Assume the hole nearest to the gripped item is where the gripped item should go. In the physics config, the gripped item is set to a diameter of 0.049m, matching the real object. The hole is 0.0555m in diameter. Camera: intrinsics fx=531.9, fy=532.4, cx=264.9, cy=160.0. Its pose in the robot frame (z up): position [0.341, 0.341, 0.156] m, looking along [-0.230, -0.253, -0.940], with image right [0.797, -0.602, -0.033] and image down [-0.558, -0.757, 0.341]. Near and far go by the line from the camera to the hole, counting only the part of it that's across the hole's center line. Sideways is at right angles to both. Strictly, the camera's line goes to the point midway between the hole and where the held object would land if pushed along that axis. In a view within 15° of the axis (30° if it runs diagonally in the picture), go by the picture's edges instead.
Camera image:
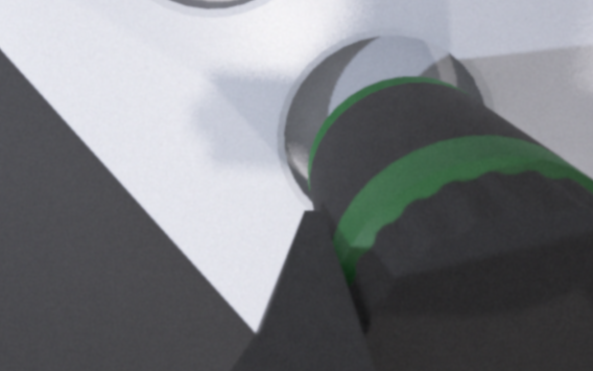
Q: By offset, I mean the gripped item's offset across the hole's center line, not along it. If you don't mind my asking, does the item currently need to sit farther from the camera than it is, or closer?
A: closer
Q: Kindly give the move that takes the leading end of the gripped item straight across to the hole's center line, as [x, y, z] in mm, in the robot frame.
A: [0.8, 5.6, 0.0]
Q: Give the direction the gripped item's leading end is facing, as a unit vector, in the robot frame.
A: [-0.02, 0.04, -1.00]
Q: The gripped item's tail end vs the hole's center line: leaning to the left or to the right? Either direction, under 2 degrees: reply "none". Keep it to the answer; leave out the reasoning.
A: none
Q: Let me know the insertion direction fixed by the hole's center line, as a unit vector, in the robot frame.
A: [0.00, 0.00, -1.00]
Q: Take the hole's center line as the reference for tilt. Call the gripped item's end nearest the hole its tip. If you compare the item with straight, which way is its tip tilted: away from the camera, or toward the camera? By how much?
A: Toward the camera, 2 degrees
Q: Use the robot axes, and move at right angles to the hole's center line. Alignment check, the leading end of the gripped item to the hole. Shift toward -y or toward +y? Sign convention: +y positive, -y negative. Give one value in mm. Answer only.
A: 5.6
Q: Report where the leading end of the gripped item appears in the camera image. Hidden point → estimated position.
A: (400, 166)
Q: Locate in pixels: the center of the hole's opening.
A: (385, 139)
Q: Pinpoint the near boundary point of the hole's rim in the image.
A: (334, 52)
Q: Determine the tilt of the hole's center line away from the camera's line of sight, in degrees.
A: 21 degrees
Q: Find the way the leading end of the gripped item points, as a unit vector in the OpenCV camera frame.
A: [-0.01, -0.36, 0.93]
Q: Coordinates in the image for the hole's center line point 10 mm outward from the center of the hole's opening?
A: (392, 151)
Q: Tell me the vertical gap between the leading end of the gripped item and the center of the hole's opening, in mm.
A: 8.3 mm
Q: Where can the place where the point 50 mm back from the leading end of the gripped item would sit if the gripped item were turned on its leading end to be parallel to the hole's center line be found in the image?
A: (459, 268)
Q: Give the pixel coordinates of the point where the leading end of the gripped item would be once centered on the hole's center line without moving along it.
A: (391, 148)
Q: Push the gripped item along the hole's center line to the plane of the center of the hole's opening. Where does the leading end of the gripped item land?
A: (394, 156)
